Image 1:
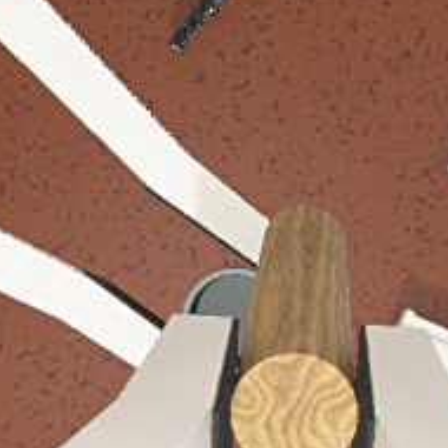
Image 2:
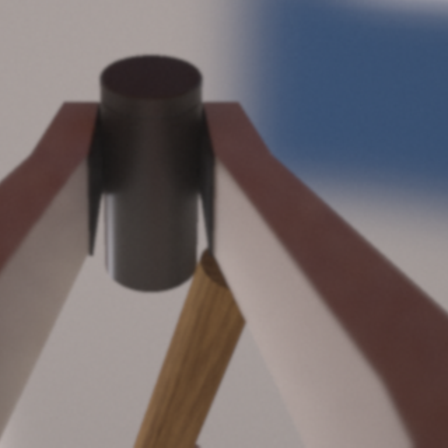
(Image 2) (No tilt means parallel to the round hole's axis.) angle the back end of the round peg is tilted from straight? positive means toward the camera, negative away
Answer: -5°

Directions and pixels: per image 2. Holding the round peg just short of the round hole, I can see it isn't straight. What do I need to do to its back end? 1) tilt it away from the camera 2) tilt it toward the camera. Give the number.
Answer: 2

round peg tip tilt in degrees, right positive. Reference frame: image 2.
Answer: 13

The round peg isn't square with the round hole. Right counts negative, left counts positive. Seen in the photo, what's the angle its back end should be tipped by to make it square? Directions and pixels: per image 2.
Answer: -13°

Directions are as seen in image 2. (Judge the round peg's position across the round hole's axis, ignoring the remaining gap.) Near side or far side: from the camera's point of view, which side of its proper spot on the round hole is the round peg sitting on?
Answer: Far side

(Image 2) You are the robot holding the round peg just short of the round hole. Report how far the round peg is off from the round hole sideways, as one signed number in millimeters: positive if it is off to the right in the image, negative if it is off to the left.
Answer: +15.6 mm
